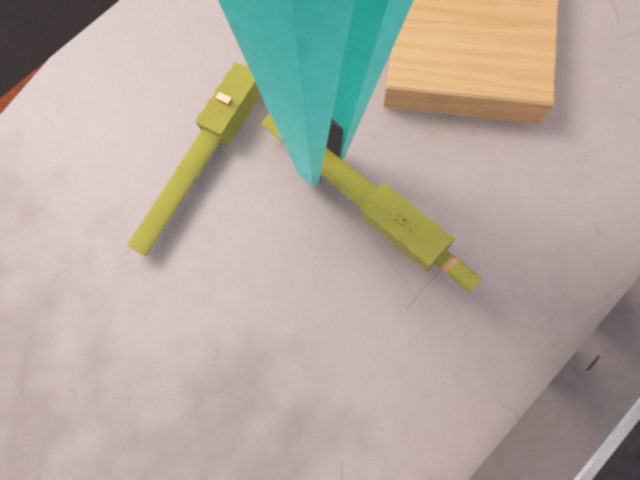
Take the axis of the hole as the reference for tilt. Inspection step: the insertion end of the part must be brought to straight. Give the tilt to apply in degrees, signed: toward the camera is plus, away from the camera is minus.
-4°

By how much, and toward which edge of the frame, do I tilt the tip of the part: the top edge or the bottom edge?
2° toward the bottom edge

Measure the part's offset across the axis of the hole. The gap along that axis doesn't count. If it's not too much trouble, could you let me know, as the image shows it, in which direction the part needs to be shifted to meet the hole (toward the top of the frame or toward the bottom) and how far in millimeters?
Toward the top of the frame, 4 mm

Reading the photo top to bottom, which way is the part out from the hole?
Toward the bottom
